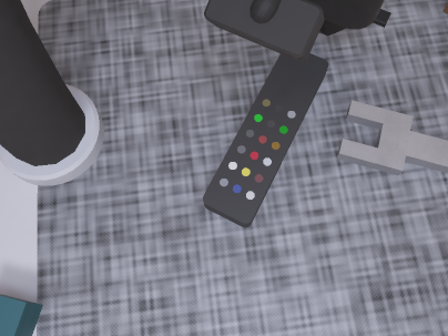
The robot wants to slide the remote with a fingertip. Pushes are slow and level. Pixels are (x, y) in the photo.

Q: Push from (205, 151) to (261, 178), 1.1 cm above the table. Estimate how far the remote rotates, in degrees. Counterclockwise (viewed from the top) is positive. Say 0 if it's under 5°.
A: 27

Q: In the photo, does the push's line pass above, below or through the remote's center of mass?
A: Below it

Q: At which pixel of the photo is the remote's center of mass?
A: (268, 131)

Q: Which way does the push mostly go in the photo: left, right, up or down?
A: right
